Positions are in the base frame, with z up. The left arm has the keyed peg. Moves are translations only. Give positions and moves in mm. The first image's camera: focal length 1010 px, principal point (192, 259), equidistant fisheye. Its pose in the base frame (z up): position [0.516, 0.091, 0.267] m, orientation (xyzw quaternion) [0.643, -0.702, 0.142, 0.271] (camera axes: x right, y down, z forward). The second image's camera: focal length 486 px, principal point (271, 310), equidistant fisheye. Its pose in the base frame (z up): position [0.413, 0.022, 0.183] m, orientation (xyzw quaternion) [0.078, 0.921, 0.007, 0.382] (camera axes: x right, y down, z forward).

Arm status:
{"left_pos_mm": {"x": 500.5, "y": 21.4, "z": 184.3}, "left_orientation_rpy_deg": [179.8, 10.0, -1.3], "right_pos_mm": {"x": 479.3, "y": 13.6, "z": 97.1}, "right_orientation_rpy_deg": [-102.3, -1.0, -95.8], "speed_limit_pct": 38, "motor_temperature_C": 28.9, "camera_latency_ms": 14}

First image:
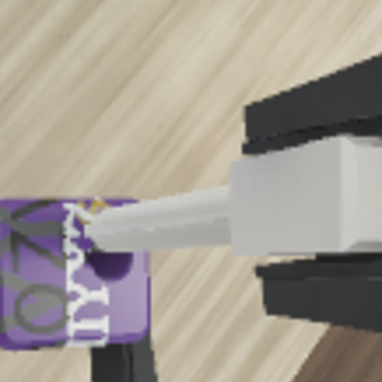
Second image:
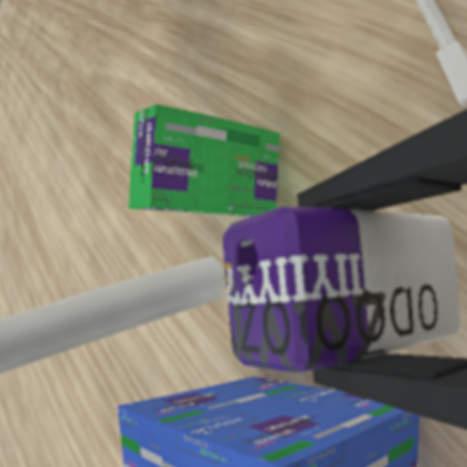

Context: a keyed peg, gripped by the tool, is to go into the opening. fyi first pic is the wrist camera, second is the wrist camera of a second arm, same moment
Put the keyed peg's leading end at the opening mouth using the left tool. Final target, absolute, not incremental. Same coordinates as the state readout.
{"x": 495.1, "y": 19.5, "z": 180.3}
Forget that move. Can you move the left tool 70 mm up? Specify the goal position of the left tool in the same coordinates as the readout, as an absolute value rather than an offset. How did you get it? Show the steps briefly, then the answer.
Now at {"x": 500.5, "y": 21.4, "z": 184.3}
Move by {"x": 0.0, "y": 0.0, "z": 70.0}
x: 500.5 + 0.0 = 500.5
y: 21.4 + 0.0 = 21.4
z: 184.3 + 70.0 = 254.3
Answer: {"x": 500.5, "y": 21.4, "z": 254.3}
